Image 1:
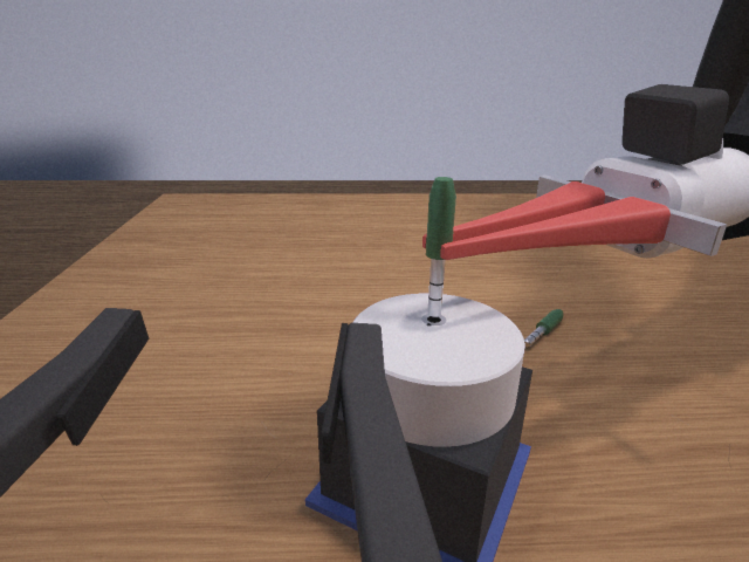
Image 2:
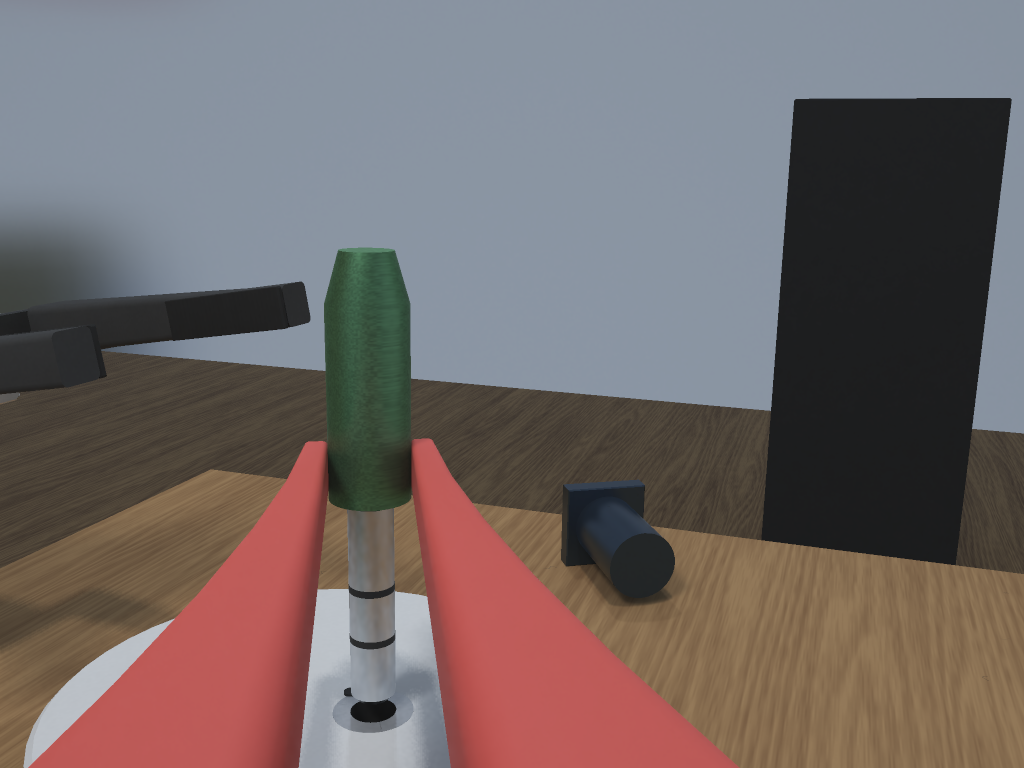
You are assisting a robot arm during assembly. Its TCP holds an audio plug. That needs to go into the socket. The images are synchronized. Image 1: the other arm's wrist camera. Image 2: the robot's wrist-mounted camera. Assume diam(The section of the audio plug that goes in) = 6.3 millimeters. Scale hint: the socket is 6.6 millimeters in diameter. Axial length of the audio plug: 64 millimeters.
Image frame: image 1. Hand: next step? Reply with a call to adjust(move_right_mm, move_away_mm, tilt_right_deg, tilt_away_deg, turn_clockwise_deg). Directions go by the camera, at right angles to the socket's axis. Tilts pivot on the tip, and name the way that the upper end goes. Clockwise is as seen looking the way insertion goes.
adjust(0.0, -0.1, 0, 0, 0)
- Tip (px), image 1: [434, 315]
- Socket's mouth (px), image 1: [433, 319]
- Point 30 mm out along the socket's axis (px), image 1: [438, 259]
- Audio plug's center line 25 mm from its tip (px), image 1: [437, 265]
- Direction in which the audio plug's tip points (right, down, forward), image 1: [-0.01, 0.91, 0.42]
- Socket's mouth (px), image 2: [373, 710]
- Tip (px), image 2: [373, 696]
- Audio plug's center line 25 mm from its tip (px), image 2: [371, 531]
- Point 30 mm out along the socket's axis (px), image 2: [370, 512]
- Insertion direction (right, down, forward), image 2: [-0.02, 0.98, 0.22]
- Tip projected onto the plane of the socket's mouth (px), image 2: [373, 710]
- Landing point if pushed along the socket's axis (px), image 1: [433, 319]
